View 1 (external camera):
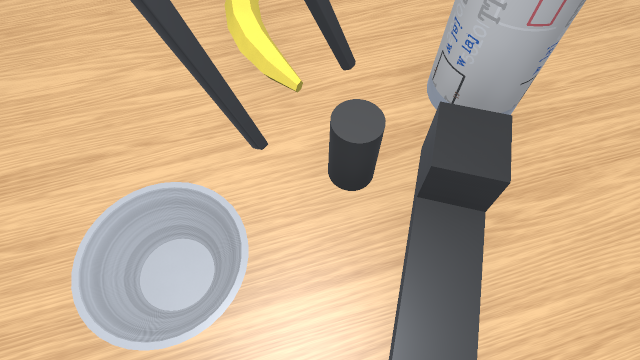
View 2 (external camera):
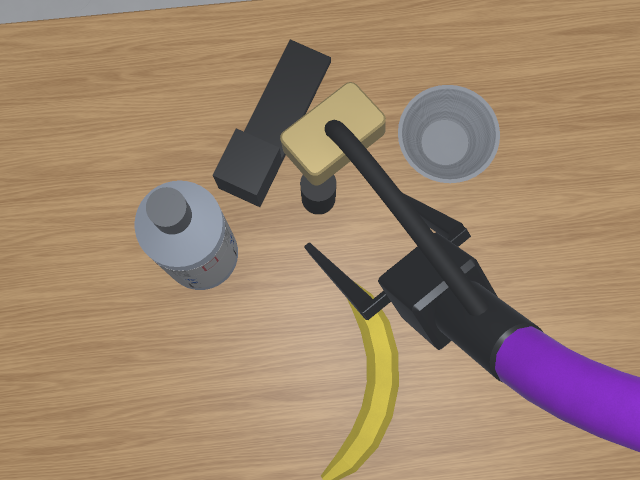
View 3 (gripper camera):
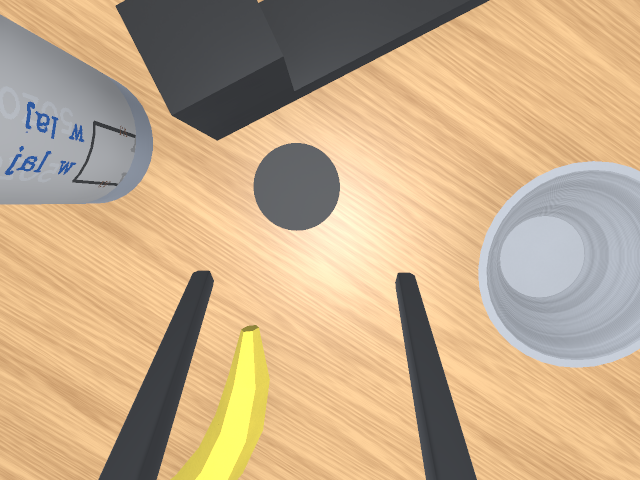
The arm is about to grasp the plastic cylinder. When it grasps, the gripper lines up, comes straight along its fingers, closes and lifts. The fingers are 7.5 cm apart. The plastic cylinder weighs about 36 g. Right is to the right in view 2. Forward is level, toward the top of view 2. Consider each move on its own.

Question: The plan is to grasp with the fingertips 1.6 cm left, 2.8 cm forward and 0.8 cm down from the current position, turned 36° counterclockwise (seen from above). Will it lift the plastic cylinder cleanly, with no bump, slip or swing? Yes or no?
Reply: Yes

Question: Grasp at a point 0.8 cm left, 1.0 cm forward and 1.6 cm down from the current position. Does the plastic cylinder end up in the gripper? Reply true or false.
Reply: false

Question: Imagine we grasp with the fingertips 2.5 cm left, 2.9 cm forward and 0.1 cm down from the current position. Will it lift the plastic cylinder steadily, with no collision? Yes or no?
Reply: Yes

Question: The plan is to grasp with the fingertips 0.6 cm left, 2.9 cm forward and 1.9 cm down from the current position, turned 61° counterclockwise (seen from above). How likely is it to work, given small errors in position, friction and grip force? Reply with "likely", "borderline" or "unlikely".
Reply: unlikely

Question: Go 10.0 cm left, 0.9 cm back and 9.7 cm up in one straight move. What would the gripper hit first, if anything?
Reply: The bottle

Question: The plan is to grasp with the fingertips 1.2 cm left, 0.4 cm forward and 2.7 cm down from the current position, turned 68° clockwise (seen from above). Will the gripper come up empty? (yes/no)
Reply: yes

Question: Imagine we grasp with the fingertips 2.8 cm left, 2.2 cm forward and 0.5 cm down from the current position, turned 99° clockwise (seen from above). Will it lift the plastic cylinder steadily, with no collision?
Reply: No.

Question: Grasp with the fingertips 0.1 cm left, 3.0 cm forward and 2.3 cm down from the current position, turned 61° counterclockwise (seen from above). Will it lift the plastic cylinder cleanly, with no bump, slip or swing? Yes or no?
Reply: No

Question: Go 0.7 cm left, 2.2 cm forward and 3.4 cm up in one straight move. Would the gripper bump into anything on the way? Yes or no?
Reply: No

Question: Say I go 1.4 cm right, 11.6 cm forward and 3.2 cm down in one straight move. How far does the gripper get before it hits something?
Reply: About 3.6 cm

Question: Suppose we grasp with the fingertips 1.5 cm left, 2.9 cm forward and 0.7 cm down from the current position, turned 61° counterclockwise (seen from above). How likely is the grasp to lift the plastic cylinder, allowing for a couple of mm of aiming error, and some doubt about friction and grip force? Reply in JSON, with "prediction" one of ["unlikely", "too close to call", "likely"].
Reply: {"prediction": "too close to call"}

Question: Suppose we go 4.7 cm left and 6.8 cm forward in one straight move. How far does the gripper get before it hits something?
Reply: About 6.5 cm
